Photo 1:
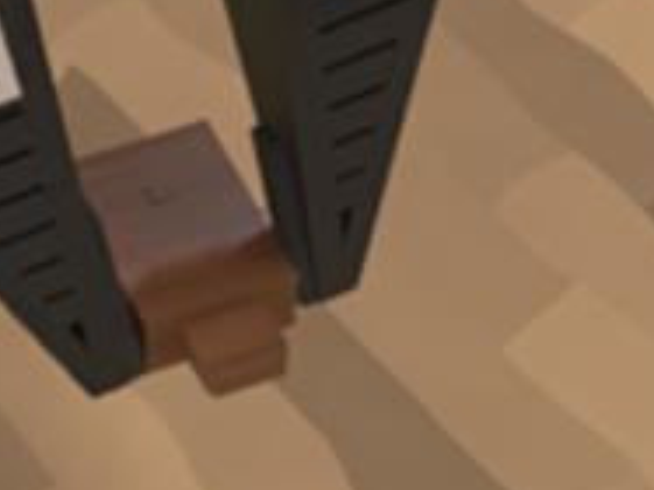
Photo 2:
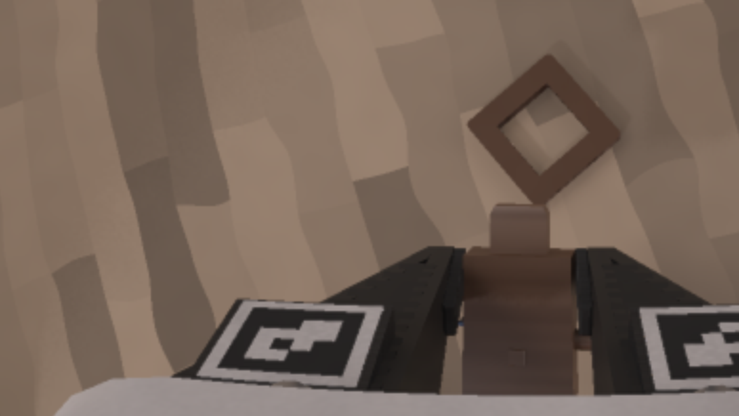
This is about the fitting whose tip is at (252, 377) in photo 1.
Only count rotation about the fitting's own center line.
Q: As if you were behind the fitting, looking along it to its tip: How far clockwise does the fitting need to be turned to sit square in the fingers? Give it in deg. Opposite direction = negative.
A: 7

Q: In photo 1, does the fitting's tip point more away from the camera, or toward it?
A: toward
